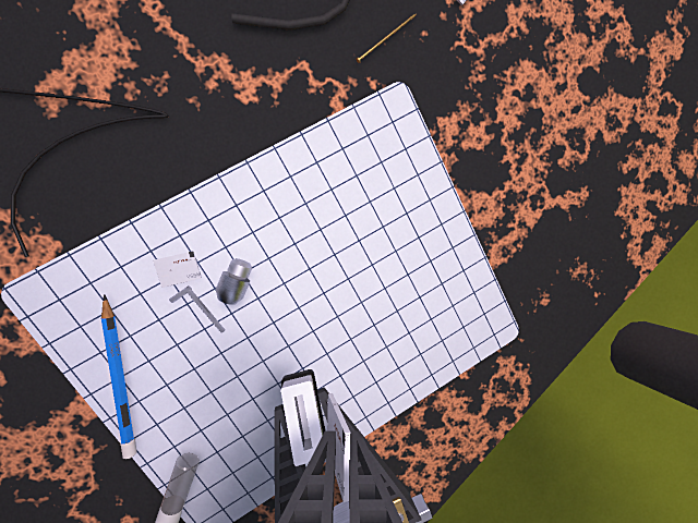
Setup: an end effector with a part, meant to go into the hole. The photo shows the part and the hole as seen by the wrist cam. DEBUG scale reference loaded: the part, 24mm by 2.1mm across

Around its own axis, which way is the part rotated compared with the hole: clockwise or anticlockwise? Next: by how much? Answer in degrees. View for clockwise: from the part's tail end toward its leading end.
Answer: clockwise, 12°
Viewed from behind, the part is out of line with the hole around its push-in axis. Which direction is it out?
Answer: Clockwise
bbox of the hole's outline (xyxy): [294, 395, 312, 450]
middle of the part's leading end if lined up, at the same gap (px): (302, 438)
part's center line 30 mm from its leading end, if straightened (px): (334, 451)
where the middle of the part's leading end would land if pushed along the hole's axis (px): (327, 406)
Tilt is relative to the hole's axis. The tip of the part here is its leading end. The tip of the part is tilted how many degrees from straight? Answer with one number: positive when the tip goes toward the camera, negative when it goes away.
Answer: +9°
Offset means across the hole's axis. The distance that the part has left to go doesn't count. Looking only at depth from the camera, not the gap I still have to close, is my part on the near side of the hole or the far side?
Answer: It's on the near side.
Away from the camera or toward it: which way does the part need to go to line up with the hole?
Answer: away
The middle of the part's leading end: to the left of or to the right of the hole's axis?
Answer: right
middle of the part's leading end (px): (329, 419)
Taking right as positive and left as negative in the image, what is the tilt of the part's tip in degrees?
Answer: -7°
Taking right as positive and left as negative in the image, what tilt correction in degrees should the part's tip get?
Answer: 7°
